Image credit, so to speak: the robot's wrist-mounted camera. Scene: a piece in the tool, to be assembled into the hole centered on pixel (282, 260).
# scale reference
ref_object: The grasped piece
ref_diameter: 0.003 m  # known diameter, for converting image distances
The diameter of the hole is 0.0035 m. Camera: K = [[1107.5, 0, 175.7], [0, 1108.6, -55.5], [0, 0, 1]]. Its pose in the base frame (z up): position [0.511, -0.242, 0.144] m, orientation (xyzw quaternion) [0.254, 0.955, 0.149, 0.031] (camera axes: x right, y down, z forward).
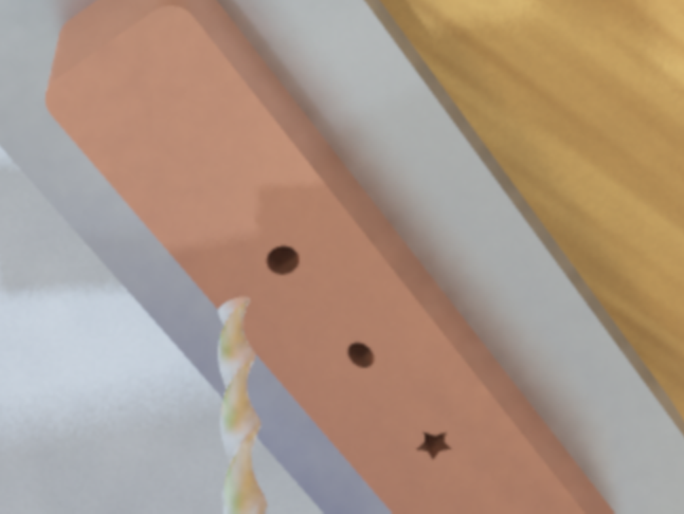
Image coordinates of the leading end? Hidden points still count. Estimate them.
(234, 306)
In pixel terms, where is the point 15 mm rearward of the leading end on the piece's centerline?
(241, 433)
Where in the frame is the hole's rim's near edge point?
(280, 245)
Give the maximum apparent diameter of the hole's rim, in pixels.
33
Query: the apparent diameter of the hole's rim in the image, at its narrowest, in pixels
29
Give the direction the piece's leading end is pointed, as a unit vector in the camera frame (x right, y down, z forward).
[0.02, -0.30, 0.95]
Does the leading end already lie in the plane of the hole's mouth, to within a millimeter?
no
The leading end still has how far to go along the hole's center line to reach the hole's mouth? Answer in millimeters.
19.9 mm
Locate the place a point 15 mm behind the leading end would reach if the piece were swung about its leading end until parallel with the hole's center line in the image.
(247, 433)
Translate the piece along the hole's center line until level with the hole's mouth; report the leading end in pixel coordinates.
(221, 186)
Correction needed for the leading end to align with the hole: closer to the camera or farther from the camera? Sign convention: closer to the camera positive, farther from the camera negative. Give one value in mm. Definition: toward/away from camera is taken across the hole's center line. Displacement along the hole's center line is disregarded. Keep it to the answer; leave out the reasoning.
-9.6
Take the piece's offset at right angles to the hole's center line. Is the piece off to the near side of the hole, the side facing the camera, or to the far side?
near
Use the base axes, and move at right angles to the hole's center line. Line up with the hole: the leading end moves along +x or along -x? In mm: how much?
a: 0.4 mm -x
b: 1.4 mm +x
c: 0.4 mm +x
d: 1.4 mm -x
d
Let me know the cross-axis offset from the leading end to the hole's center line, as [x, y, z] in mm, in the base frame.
[-1.4, 10.8, 0.0]
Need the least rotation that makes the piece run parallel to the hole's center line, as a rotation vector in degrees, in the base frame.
[-1, -2, 0]
